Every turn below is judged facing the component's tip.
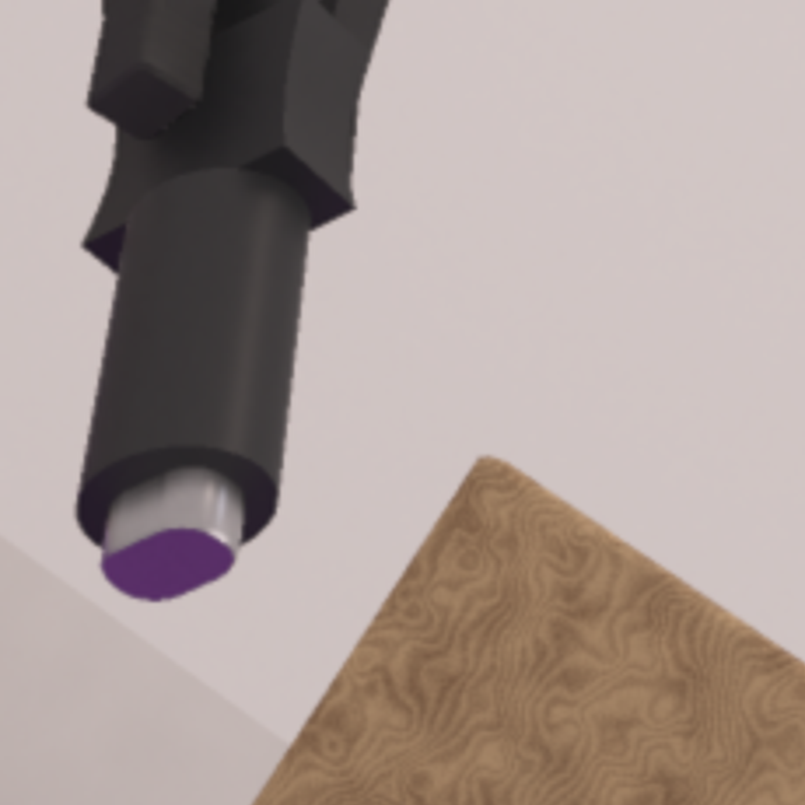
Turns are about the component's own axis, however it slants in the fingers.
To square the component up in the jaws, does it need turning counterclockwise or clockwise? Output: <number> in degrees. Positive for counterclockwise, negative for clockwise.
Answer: 11
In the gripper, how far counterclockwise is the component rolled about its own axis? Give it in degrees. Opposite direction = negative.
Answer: -11
